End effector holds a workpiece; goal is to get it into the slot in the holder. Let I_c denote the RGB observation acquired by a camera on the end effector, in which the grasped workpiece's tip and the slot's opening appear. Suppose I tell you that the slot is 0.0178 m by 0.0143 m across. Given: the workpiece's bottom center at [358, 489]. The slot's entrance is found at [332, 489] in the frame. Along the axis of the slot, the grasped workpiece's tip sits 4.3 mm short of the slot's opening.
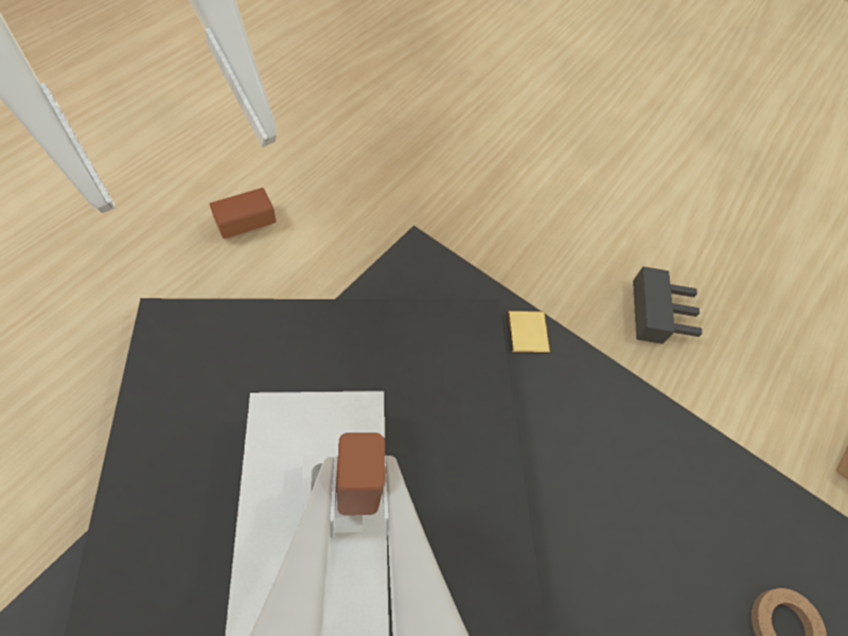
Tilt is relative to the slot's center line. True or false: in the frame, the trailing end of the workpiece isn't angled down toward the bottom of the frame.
True

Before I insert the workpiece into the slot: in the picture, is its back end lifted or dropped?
Lifted

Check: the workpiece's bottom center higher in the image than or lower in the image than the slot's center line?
Lower

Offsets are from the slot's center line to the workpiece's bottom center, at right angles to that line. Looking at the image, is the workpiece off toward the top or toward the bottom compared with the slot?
It's off toward the bottom of the image.
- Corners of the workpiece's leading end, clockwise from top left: [339, 465], [376, 465], [377, 513], [338, 514]
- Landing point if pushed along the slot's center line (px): [358, 492]
